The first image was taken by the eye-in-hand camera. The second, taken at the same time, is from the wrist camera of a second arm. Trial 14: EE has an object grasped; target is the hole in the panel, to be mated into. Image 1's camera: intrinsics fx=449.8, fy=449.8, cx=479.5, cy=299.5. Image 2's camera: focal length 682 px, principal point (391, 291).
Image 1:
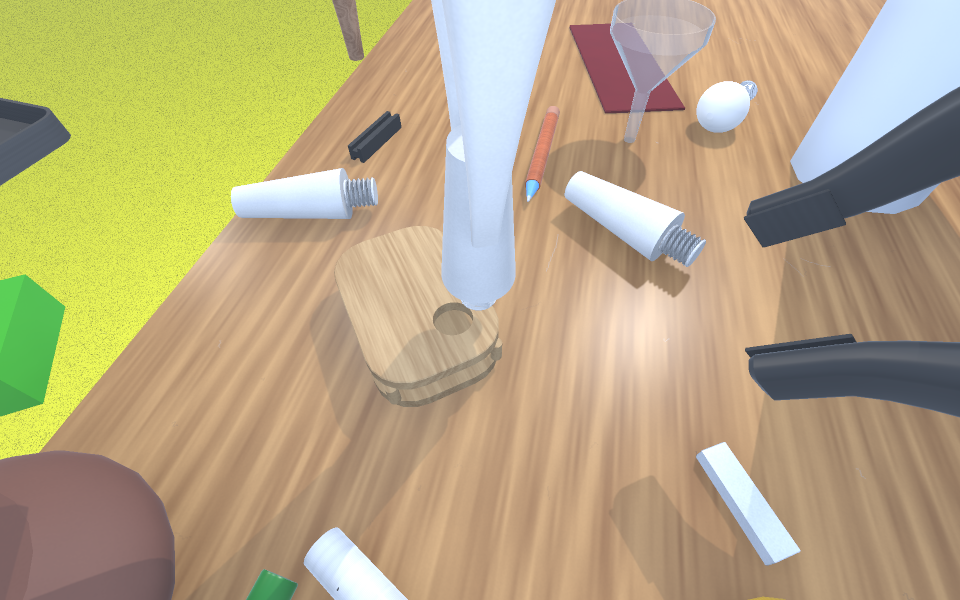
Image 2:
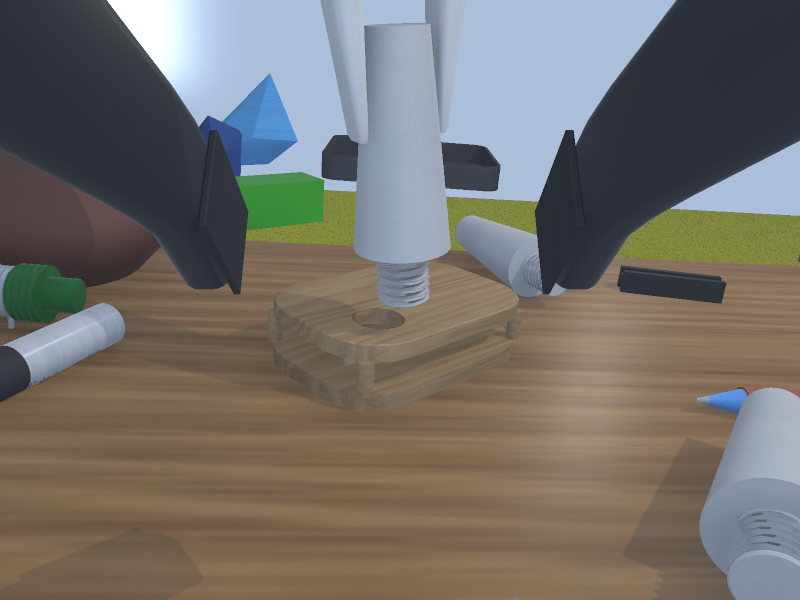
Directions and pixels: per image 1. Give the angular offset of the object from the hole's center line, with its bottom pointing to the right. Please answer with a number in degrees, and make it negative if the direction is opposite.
-1

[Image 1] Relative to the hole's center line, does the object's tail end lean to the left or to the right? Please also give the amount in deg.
1° right

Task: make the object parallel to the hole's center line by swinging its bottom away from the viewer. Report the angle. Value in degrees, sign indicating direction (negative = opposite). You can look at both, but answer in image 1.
-7

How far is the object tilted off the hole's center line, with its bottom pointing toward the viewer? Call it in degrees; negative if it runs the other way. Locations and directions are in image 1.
-7

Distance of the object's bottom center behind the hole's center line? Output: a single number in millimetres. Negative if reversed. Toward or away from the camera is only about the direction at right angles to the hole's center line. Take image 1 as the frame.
2.9

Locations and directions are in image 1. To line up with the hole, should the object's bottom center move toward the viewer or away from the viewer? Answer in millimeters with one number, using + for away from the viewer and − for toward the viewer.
-2.9
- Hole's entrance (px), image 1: (452, 318)
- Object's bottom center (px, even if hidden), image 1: (478, 294)
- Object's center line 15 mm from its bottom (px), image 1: (478, 273)
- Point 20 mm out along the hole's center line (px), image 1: (449, 288)
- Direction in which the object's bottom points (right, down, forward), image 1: [0.00, 0.52, 0.85]
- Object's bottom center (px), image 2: (403, 297)
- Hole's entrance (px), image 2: (378, 318)
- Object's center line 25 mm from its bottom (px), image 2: (401, 216)
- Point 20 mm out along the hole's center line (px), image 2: (382, 257)
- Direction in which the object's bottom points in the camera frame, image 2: [0.03, 0.92, 0.40]
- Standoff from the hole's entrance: 11.1 mm
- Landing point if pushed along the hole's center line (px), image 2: (400, 331)
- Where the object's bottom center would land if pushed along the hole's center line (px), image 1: (479, 311)

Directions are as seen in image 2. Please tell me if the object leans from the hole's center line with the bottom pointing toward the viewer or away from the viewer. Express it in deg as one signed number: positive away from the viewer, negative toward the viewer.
3

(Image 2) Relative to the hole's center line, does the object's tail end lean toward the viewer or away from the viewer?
Toward
